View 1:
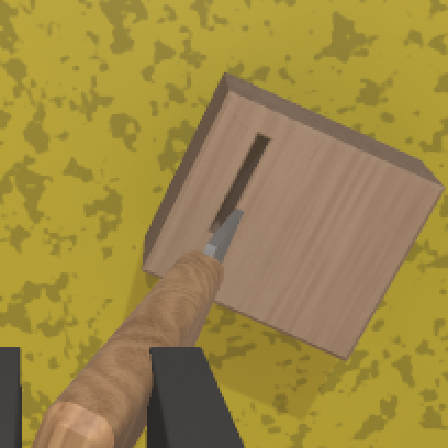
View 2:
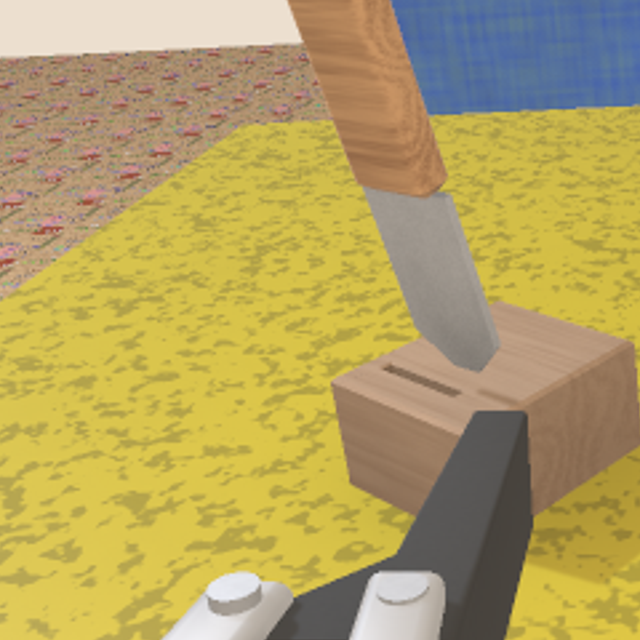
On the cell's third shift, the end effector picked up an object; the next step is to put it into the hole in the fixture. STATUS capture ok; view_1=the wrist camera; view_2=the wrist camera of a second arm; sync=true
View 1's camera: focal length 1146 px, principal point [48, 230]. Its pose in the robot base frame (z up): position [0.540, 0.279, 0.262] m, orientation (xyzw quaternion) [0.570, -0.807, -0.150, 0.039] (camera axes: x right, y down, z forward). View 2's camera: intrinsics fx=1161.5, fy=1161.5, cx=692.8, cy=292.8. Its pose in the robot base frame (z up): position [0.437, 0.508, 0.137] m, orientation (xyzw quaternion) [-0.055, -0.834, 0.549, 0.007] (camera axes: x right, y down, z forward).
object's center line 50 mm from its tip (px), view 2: [390, 149]
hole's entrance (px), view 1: [239, 186]
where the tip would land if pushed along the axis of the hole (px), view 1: [223, 243]
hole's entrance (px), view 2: [421, 378]
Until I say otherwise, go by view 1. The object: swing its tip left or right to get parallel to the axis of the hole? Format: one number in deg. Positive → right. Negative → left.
-10
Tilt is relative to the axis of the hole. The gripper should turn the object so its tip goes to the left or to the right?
So the tip goes to the left.
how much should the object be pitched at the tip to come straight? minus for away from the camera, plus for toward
+7°
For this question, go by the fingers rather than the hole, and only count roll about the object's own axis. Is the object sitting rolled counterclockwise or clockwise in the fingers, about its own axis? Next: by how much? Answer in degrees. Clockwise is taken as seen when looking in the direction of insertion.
clockwise, 21 degrees
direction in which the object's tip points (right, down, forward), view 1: [0.30, -0.20, 0.93]
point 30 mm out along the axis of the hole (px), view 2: [400, 245]
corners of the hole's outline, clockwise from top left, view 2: [381, 367], [391, 362], [463, 390], [453, 395]
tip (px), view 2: [468, 368]
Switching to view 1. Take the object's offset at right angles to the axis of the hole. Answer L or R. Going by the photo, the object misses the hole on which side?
L
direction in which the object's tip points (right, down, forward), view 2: [0.18, 0.82, 0.54]
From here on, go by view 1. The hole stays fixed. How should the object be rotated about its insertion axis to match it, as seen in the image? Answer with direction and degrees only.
clockwise 4 degrees
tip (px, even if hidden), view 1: [224, 250]
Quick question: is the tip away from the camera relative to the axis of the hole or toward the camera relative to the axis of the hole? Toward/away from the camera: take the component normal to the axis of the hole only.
away
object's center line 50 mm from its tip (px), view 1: [179, 314]
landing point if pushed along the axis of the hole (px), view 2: [471, 389]
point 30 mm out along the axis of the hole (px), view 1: [247, 227]
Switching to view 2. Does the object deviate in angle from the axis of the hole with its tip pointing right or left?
right
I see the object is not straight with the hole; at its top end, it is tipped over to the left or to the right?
It is tipped to the left.
